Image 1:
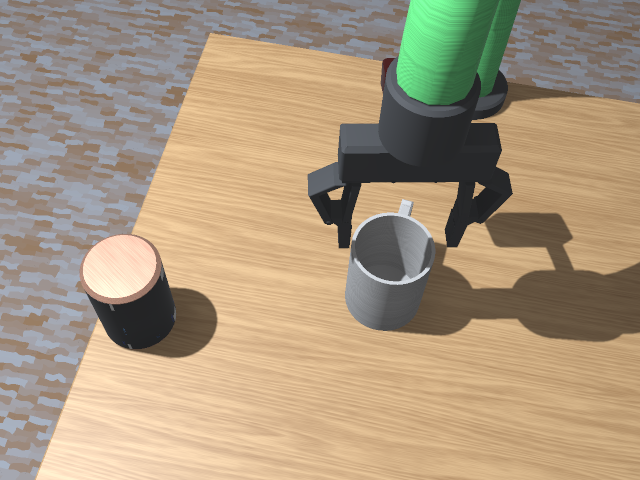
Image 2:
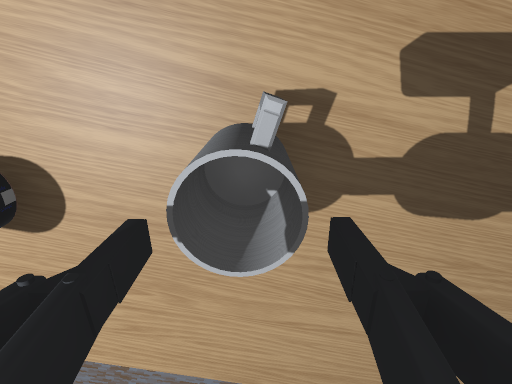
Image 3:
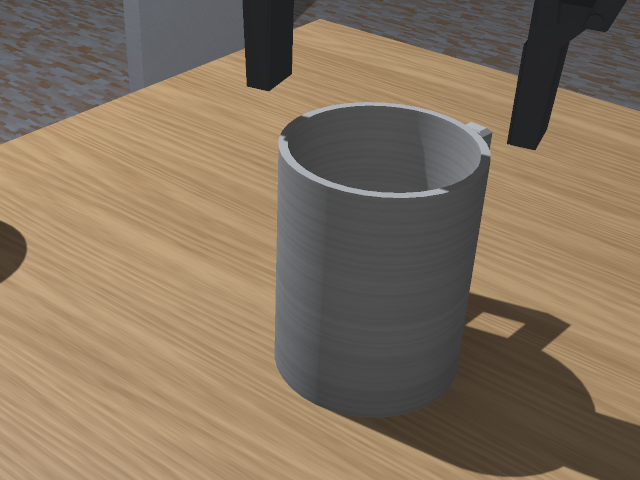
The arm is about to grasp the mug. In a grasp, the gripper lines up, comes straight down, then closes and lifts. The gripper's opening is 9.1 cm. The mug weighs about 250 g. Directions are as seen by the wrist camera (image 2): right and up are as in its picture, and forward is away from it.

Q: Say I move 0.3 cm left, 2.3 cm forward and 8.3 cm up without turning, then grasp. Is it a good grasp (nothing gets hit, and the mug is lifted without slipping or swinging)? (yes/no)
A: yes

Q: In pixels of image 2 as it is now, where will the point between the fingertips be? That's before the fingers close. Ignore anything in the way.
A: [235, 88]

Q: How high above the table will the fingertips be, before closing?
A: 6.6 cm
